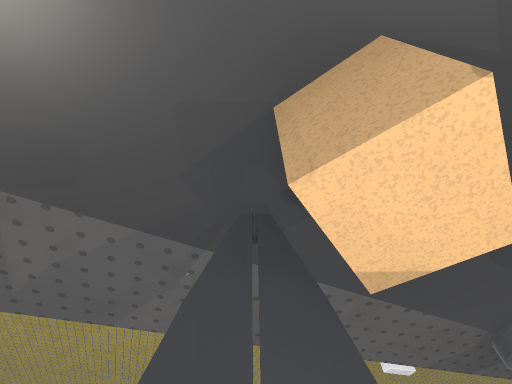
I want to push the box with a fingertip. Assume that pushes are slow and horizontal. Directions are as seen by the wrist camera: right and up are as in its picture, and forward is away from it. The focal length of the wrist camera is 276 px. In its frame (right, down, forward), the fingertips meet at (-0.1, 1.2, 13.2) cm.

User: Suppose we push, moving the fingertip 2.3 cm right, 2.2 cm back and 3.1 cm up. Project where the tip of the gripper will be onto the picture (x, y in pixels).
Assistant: (311, 144)

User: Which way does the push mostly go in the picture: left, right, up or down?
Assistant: up

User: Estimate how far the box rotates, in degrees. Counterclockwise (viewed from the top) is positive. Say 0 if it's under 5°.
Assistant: -26

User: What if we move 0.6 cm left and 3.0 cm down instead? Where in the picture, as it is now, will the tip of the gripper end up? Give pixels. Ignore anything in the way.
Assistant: (242, 281)

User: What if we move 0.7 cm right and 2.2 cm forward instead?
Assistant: (268, 213)

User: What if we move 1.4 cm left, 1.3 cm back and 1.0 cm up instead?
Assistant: (221, 195)
